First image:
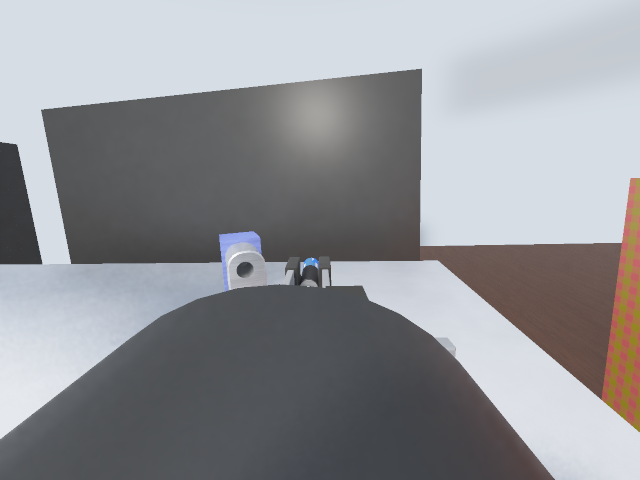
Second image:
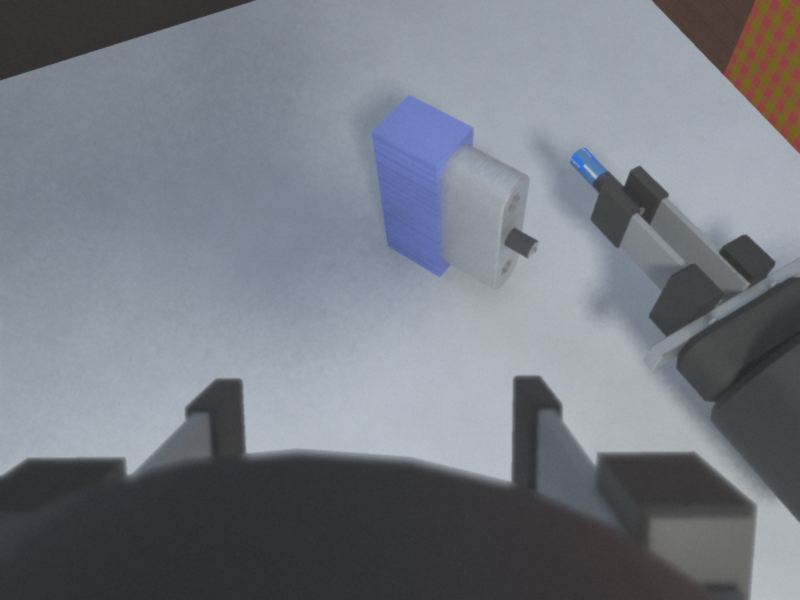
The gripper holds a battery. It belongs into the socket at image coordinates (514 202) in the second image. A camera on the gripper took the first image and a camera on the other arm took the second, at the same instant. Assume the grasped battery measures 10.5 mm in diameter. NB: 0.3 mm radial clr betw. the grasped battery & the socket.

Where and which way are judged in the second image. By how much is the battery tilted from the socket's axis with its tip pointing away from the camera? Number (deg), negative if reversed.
13
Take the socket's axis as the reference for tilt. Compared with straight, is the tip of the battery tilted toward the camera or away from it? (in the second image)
The tip is tilted 13° away from the camera.
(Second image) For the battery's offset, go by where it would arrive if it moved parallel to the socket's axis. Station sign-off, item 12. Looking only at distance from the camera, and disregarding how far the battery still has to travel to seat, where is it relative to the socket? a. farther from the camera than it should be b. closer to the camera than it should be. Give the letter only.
a
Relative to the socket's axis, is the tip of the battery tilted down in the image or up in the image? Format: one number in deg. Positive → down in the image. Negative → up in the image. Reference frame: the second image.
-17
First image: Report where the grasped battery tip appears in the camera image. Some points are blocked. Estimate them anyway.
x=311, y=264
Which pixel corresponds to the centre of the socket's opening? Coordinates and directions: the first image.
x=245, y=269
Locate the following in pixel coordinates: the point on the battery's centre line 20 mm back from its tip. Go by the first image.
x=310, y=274
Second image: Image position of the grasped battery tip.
x=578, y=155
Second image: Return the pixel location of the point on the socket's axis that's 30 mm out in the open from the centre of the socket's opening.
x=569, y=232
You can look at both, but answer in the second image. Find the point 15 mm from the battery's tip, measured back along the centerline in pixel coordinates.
x=597, y=175
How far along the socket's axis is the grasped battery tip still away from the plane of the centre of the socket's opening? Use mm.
9 mm
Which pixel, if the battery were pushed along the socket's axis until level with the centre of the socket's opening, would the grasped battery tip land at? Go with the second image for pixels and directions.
x=561, y=147
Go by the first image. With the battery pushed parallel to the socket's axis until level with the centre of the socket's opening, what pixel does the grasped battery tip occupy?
x=307, y=261
